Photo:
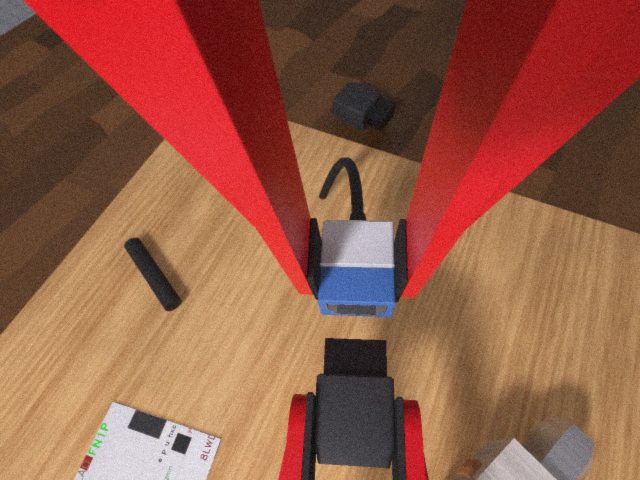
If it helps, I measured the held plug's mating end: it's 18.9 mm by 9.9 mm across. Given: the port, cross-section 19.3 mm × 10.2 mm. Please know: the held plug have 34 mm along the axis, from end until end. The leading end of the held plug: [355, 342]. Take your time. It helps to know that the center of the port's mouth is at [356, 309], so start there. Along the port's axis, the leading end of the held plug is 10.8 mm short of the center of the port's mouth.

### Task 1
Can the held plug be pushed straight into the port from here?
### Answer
Yes. It's lined up and straight, so push it straight in.
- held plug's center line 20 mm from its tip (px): [354, 409]
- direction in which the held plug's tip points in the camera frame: [0.05, -0.89, 0.45]
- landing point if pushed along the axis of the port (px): [356, 309]
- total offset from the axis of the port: 0 mm
